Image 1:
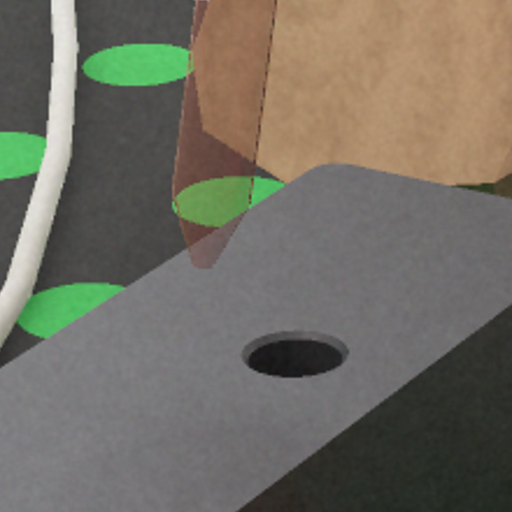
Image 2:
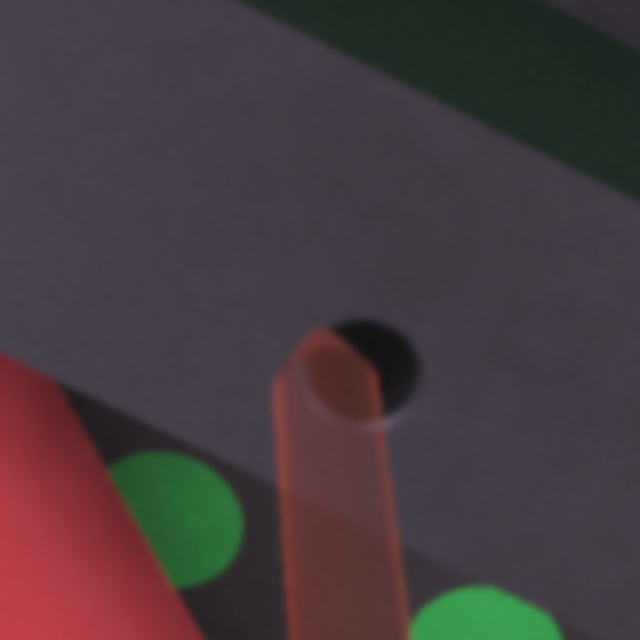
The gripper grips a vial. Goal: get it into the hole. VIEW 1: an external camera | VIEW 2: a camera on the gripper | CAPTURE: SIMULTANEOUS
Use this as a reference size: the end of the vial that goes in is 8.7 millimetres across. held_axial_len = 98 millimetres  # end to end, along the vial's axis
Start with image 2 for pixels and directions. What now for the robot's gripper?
Swing the vial's rear end 10 degrees left and 7 degrees to the near side, pivoting on its leading end. Move the vial 4.4 mm right and 8.9 mm to the far side. Then push it straight in.
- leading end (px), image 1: [202, 266]
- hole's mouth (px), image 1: [294, 353]
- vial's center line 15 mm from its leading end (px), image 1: [219, 135]
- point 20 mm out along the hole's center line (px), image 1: [289, 189]
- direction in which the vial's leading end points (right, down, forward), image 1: [-0.12, 0.95, 0.29]
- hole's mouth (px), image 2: [362, 376]
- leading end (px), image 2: [320, 338]
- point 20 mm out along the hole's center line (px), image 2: [343, 479]
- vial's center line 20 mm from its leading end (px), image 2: [334, 478]
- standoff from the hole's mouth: 11.9 mm
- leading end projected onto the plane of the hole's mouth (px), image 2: [332, 282]
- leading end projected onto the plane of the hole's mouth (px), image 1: [207, 363]
